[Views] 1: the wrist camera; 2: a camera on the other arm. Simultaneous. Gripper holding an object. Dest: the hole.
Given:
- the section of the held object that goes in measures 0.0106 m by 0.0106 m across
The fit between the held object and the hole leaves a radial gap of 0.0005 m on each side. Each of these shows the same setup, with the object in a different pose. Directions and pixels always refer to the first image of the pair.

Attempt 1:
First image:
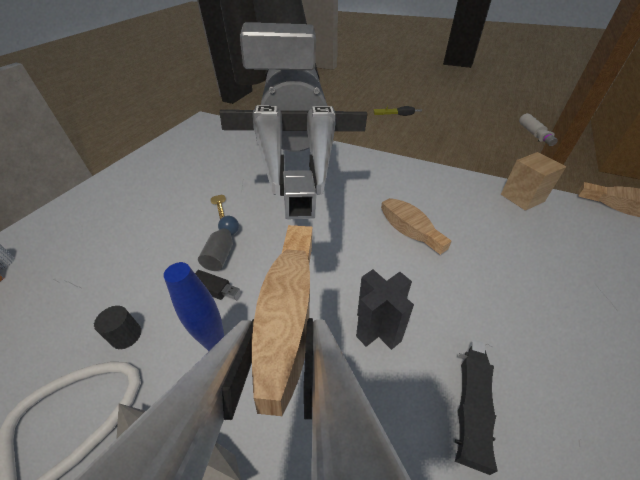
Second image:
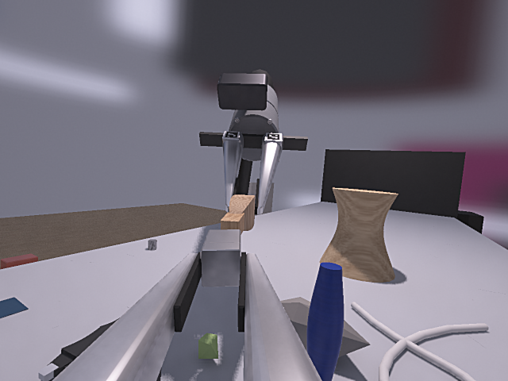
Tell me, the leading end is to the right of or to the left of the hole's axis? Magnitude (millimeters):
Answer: 1.4 mm left
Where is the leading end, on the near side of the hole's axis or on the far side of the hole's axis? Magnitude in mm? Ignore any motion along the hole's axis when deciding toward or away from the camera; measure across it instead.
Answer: 0.1 mm to the far side
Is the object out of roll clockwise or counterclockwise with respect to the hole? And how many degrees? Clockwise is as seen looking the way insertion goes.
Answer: 1° counterclockwise
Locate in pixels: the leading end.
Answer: [300, 234]

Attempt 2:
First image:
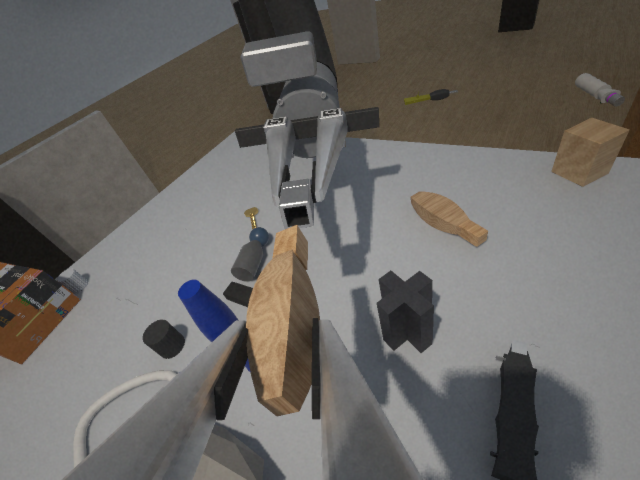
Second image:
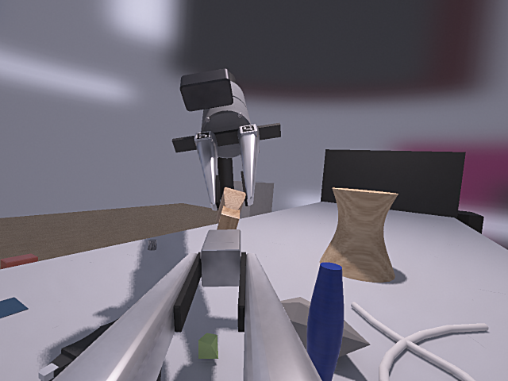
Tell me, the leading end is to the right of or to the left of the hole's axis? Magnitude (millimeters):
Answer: 1.4 mm left
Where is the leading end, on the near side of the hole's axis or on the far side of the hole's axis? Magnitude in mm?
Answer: 3.0 mm to the near side
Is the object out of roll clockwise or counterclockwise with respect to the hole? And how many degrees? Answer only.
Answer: 16° counterclockwise
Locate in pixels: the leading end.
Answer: [292, 236]

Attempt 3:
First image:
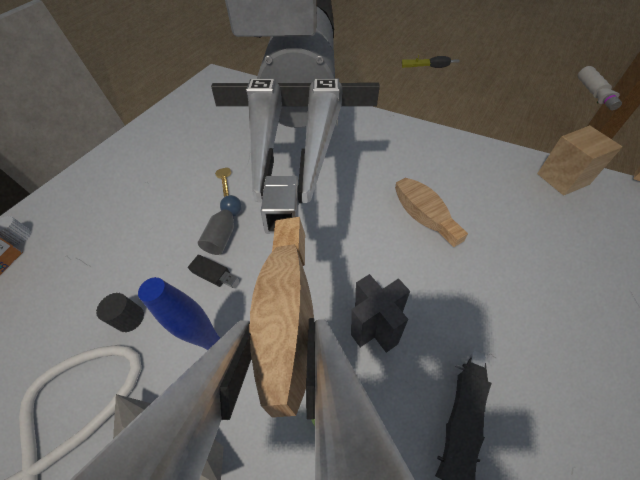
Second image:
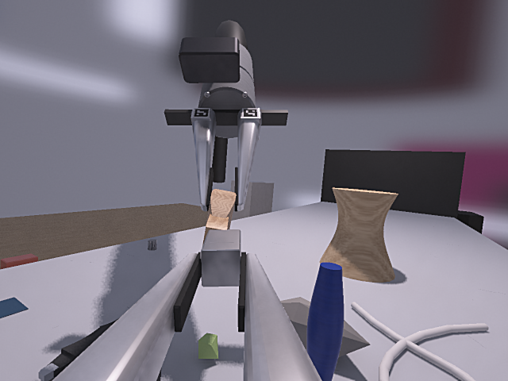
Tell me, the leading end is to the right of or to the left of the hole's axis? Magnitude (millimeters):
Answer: 5.0 mm right
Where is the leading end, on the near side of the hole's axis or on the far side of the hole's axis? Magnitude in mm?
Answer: 2.4 mm to the near side
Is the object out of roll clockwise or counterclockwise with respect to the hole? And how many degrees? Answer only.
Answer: 11° counterclockwise
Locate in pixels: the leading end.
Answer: [290, 227]

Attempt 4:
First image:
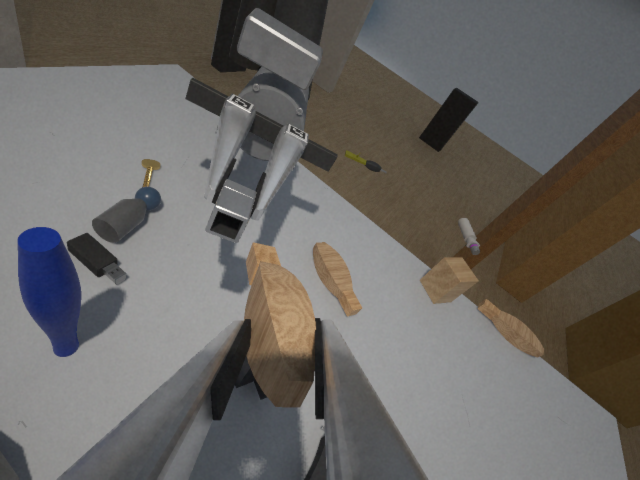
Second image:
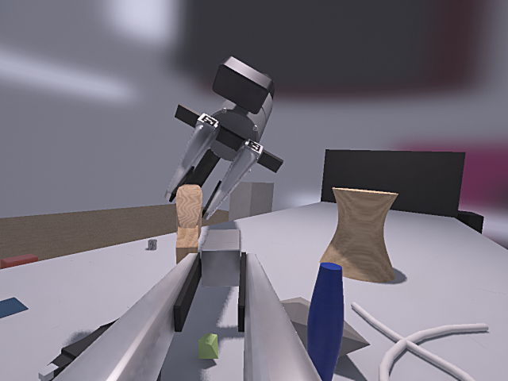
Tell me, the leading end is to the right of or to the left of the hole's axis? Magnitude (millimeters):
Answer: 17.5 mm right
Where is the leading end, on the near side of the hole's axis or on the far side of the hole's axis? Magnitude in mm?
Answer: 9.3 mm to the far side
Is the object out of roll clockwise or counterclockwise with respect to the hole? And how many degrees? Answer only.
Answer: 4° counterclockwise
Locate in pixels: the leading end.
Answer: [260, 254]

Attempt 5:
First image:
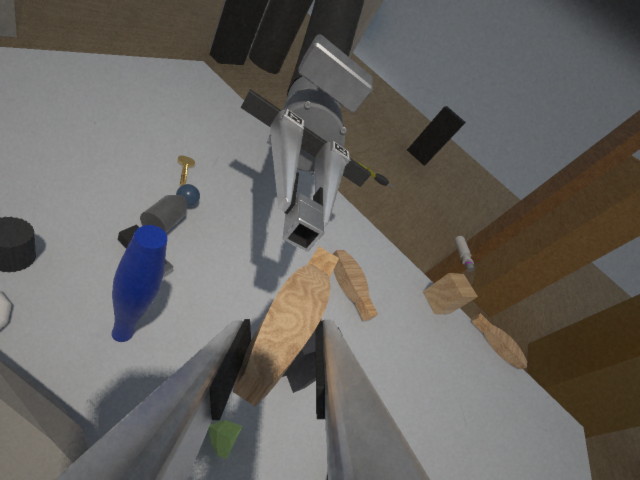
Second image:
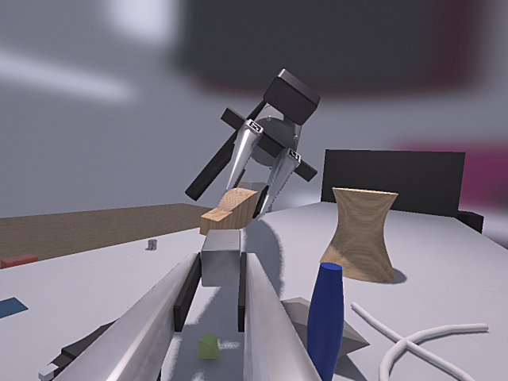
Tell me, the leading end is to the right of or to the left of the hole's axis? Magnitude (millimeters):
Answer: 9.9 mm right
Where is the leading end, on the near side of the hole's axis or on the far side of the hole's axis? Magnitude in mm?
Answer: 2.4 mm to the far side
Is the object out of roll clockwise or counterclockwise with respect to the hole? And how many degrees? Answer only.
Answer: 9° counterclockwise
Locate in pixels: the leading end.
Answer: [323, 260]

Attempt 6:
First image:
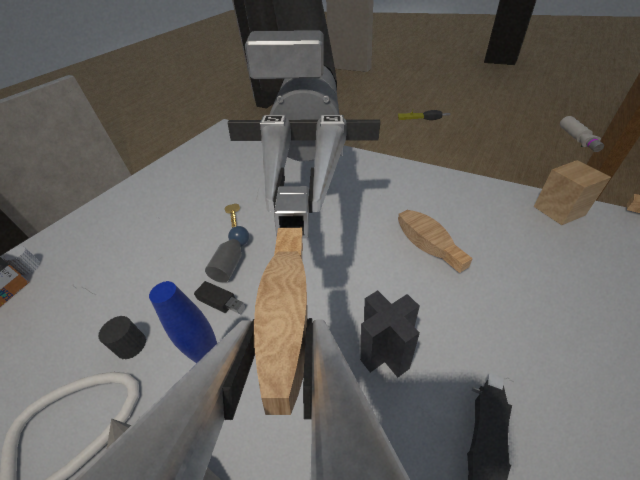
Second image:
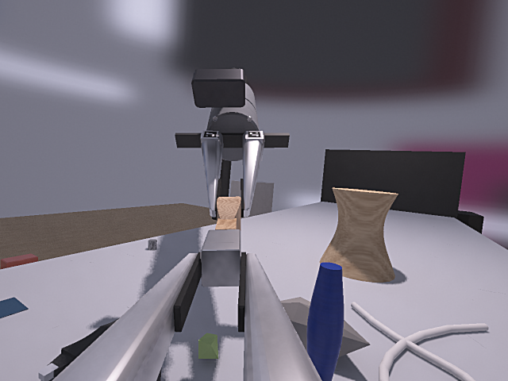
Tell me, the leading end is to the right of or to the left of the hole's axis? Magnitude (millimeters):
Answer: 0.0 mm
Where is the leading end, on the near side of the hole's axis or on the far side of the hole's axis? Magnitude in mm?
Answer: 0.0 mm
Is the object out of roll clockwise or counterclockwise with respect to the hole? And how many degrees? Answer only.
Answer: 0°
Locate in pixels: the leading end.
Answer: [290, 236]
